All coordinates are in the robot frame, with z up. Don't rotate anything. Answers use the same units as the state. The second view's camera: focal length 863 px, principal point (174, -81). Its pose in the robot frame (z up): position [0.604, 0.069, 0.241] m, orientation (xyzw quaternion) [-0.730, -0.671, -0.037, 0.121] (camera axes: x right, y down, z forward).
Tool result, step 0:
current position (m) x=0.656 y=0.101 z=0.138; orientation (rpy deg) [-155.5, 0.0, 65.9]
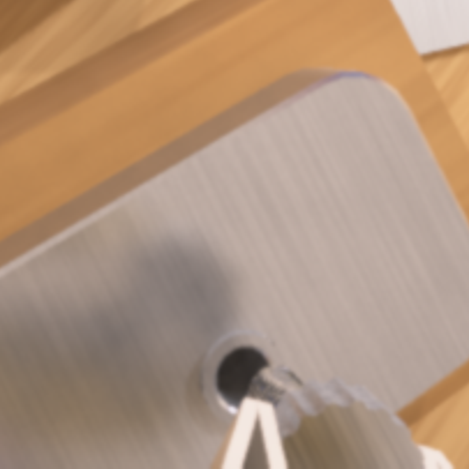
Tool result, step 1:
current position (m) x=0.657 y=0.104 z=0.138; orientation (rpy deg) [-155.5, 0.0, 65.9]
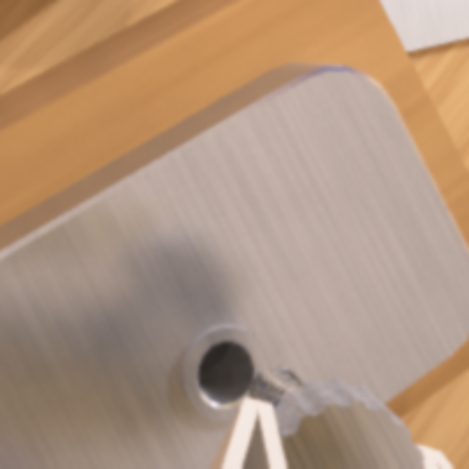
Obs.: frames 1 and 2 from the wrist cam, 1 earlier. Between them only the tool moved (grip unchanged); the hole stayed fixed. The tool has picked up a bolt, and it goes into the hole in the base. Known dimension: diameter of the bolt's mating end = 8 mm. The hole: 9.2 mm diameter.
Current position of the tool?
x=0.657 y=0.104 z=0.138
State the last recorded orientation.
[-155.5, 0.0, 65.9]
